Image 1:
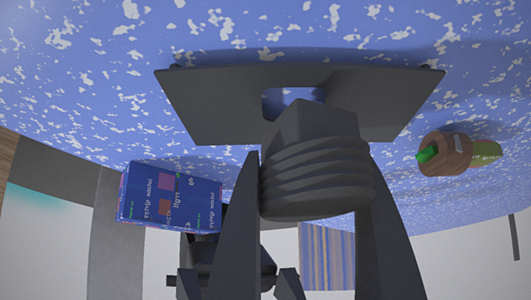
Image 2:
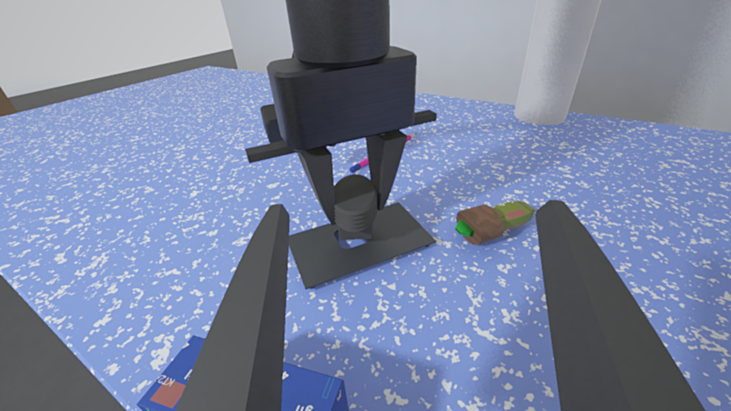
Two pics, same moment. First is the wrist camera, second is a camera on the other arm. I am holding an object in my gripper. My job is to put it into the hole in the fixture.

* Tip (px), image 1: (305, 112)
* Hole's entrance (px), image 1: (293, 106)
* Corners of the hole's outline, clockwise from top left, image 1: (260, 88), (329, 87), (320, 121), (263, 122)
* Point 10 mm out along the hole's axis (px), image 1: (294, 127)
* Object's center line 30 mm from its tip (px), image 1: (309, 184)
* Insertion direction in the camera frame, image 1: [-0.01, -0.91, 0.41]
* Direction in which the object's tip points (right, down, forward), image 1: [-0.01, -0.92, 0.40]
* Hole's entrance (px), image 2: (351, 236)
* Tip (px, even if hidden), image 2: (356, 231)
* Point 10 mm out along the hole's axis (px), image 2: (351, 226)
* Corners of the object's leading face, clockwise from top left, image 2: (347, 225), (366, 224), (367, 238), (346, 238)
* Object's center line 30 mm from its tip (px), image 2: (354, 201)
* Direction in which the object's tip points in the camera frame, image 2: [0.04, 0.82, 0.58]
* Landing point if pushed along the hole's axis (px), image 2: (357, 234)
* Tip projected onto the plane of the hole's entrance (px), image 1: (304, 106)
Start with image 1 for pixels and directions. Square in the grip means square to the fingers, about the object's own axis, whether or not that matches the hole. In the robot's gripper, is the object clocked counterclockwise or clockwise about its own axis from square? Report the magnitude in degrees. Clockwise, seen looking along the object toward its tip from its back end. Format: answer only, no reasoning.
Clockwise, 23.8 degrees
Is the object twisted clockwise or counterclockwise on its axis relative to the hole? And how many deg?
Clockwise, 23.8 degrees
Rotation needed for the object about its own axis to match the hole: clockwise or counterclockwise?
Counterclockwise
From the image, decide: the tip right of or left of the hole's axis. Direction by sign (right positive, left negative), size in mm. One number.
4.6
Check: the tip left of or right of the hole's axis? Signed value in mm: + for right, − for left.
4.6
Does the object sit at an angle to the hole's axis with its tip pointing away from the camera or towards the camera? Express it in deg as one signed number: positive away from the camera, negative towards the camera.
-0.5
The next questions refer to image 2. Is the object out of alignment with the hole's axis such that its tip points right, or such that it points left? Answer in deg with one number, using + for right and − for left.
0.1
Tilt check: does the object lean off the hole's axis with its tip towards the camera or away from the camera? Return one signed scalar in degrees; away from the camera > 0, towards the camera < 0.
0.6
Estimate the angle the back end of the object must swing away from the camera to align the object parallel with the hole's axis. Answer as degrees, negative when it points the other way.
0.6
